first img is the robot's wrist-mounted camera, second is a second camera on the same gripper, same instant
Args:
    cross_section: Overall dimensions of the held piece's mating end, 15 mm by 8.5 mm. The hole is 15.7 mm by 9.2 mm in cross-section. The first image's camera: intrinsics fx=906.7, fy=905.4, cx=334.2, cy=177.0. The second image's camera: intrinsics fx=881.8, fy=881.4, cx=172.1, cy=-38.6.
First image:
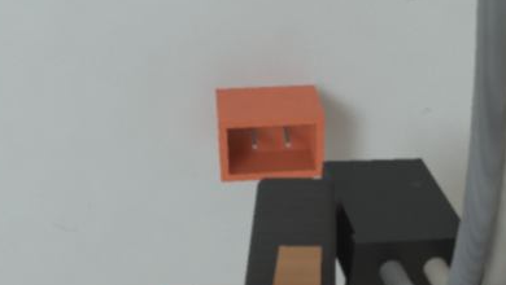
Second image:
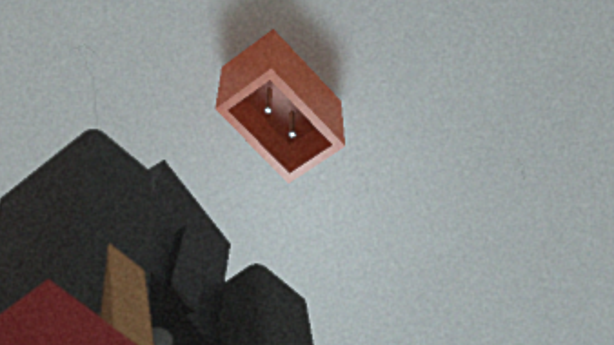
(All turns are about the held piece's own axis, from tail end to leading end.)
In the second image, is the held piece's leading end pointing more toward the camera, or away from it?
Away
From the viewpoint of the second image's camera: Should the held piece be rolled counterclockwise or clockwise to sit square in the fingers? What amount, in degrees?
Counterclockwise, 5°
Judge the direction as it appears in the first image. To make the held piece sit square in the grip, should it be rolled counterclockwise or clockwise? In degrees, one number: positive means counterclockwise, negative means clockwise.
5
